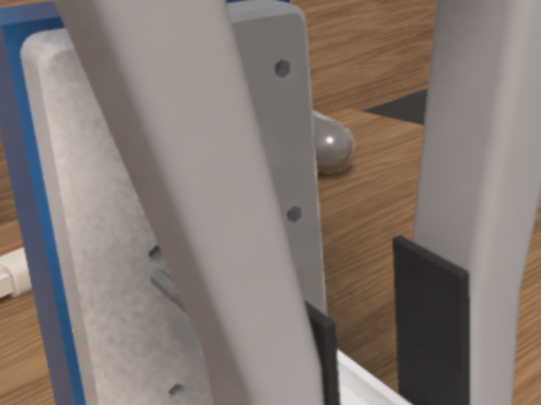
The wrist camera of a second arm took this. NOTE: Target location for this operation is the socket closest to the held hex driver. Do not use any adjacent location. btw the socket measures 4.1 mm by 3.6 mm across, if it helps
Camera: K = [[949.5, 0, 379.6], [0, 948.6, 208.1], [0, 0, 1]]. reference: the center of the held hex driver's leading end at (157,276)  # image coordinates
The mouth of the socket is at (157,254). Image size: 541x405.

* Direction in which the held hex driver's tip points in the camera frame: [-0.57, -0.29, 0.77]
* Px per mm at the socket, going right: 4.8
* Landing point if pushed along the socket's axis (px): (133,255)
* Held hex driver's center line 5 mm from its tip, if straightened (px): (167,285)
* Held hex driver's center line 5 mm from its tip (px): (167,285)
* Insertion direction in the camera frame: [-0.57, -0.29, 0.77]
